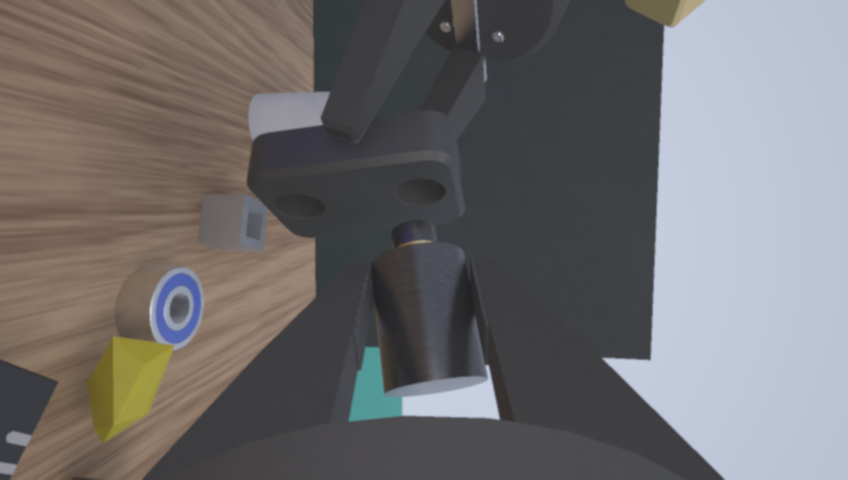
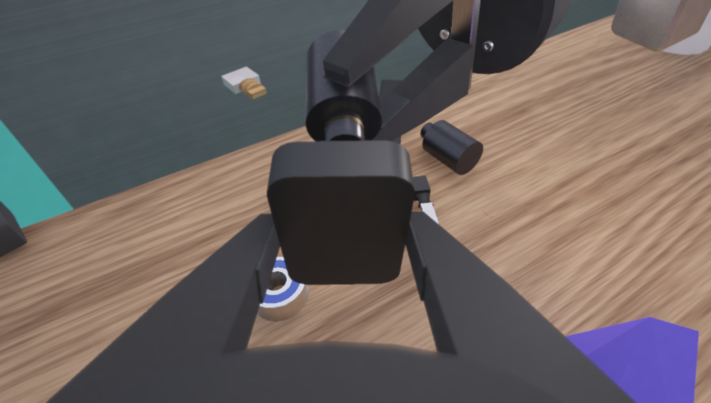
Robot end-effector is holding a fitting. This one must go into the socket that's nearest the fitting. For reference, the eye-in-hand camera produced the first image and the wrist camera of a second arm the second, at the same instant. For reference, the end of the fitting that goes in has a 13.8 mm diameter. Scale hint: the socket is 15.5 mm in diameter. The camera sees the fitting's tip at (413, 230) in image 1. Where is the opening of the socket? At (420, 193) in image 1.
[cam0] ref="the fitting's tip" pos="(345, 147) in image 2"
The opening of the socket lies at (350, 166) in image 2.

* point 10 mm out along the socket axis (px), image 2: (349, 144)
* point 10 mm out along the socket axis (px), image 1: (421, 221)
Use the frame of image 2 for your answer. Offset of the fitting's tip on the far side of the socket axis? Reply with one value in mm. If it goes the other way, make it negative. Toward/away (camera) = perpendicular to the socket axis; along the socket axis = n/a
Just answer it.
+2.8
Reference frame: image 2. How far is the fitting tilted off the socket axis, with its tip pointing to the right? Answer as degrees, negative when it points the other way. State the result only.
+2
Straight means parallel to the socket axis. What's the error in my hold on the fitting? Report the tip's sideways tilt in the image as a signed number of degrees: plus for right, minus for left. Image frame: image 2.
2°
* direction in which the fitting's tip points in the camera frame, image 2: [0.06, 0.84, -0.54]
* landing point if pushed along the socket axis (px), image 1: (412, 196)
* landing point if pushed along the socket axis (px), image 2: (345, 172)
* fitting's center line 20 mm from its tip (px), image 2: (342, 106)
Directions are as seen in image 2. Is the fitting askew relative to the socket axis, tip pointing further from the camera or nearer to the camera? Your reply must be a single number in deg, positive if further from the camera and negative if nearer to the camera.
+6
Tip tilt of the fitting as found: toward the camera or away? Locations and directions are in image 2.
As found, the tip is tilted 6° away from the camera.
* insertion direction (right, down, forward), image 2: [0.02, 0.78, -0.62]
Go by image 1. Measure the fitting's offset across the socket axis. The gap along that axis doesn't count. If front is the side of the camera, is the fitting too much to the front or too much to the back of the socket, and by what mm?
Too much to the back, 2.0 mm.
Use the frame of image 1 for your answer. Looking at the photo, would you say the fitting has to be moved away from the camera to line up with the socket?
No
